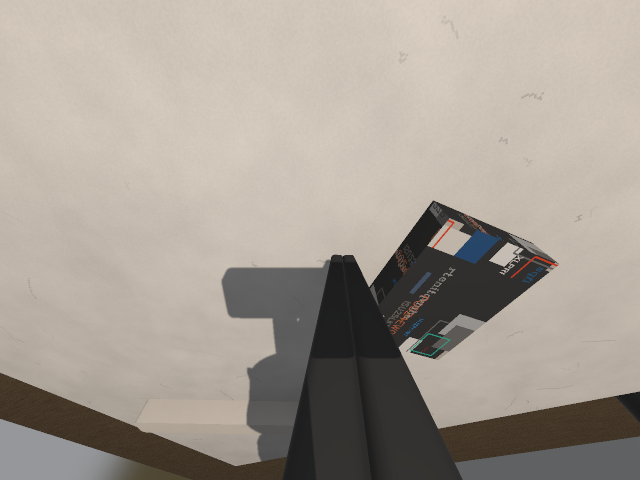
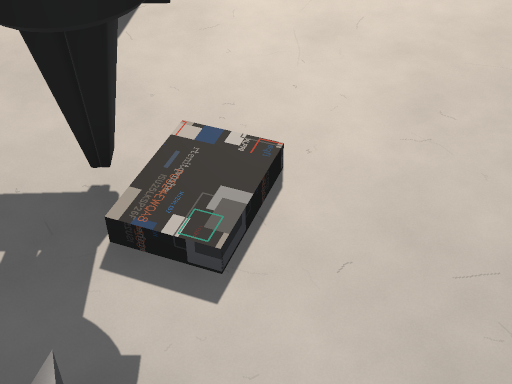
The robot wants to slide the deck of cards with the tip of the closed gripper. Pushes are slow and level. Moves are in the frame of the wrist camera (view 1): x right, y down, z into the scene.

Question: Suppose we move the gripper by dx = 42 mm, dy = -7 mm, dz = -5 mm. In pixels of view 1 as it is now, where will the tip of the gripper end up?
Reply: (436, 253)

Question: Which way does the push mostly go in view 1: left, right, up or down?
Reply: right

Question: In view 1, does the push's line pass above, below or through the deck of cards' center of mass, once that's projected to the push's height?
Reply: Above it

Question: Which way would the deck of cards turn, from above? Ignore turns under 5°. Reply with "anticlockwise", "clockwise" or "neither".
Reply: clockwise

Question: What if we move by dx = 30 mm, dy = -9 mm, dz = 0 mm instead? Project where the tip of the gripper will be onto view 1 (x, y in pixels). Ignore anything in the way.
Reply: (405, 248)
